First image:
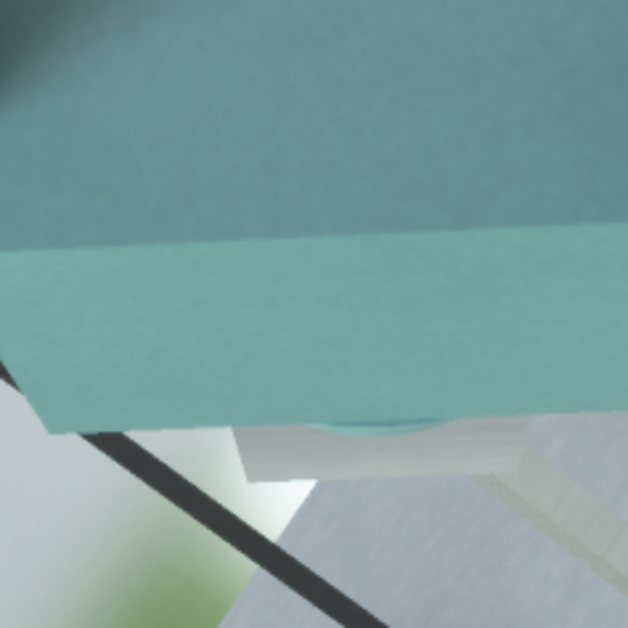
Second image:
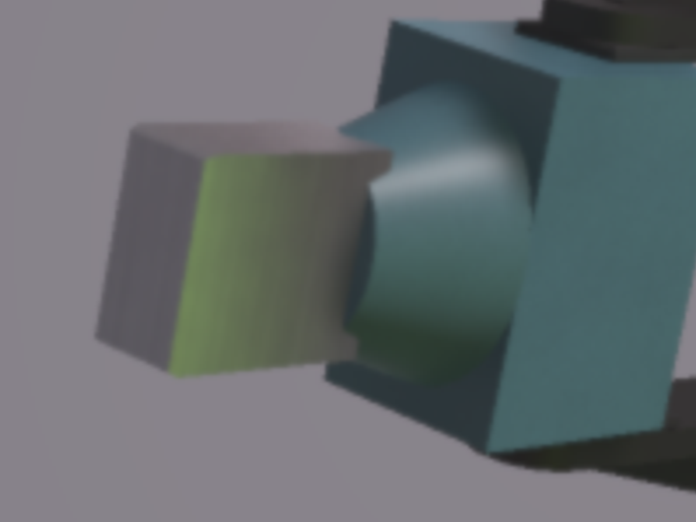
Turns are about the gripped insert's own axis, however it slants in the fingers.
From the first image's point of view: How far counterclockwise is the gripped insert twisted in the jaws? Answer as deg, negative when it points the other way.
1.8
